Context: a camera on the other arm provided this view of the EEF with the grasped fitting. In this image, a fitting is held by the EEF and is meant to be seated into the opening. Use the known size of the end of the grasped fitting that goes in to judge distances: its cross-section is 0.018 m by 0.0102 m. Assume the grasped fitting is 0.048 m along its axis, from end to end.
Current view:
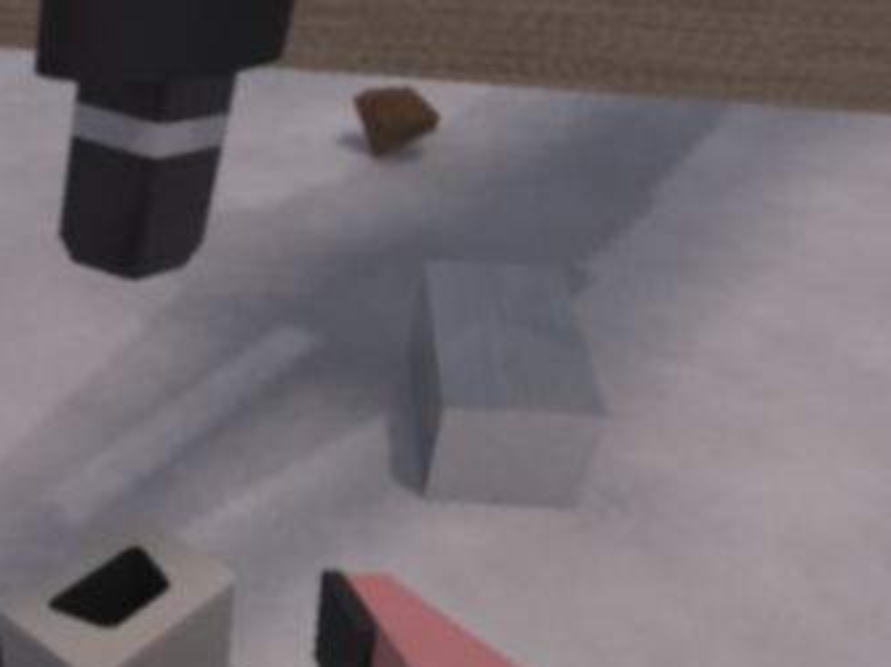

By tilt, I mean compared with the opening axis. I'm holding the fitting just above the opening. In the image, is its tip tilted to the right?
No
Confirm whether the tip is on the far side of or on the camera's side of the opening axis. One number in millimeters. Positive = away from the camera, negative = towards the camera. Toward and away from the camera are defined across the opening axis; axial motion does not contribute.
1.4
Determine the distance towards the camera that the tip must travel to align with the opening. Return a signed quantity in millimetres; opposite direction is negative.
1.4
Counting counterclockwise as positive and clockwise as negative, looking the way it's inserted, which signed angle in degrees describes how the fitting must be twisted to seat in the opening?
-3°
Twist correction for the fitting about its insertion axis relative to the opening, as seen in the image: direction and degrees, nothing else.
clockwise 3°
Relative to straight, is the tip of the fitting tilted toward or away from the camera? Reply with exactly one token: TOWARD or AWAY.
TOWARD
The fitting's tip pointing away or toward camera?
toward
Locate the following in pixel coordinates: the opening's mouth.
(116, 590)
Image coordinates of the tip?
(135, 260)
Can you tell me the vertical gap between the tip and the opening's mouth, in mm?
51.6 mm
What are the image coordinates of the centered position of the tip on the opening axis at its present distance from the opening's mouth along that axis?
(107, 267)
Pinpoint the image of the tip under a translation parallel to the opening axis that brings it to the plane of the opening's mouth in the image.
(138, 583)
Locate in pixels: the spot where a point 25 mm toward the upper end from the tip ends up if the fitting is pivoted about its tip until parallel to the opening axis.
(134, 26)
